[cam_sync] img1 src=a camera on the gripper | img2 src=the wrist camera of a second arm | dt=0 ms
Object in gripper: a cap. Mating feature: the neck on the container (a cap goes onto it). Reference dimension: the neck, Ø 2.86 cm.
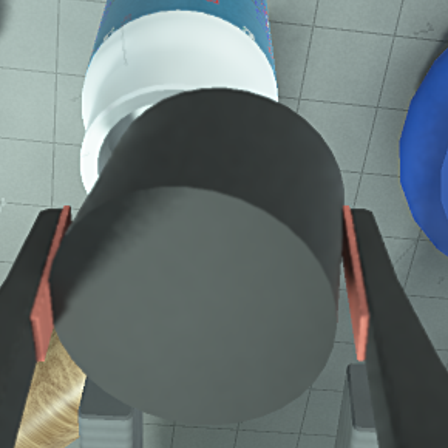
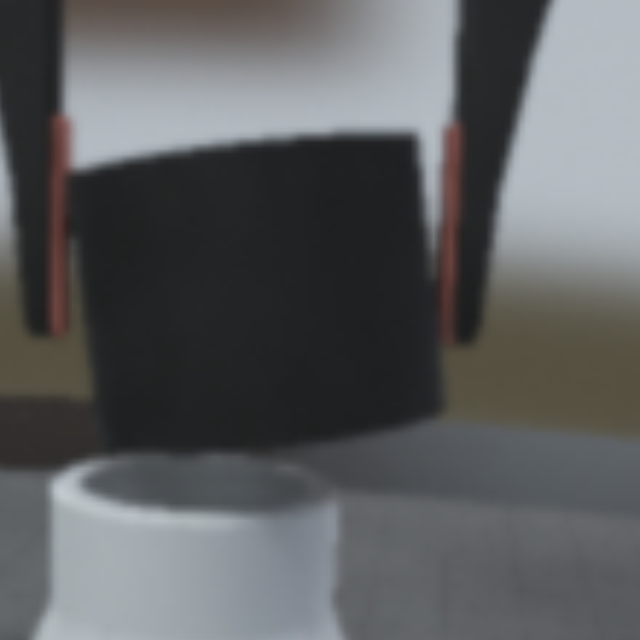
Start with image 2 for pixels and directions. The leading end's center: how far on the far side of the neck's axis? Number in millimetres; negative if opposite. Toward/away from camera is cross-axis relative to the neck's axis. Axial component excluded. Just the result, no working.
-0.3

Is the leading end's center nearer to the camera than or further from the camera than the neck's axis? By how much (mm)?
0.3 mm nearer

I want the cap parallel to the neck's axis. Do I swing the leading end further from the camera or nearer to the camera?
Further

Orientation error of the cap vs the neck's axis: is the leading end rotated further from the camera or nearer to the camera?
Nearer

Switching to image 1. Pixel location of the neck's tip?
[176, 170]

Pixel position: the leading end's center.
[225, 195]

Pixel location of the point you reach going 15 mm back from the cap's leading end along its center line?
[207, 254]

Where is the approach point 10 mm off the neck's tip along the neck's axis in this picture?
[173, 209]

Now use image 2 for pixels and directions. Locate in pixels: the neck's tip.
[195, 483]

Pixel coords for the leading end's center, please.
[273, 425]

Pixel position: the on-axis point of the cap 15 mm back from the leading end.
[255, 275]

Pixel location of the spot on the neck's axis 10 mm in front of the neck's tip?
[199, 384]

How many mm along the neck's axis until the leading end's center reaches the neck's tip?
6.2 mm

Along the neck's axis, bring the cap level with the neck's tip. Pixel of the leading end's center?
[270, 486]

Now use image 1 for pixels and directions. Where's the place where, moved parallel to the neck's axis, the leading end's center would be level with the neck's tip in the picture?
[225, 171]

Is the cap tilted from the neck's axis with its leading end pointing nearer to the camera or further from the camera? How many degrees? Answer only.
4 degrees further

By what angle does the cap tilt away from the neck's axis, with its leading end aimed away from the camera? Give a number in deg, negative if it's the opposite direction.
4
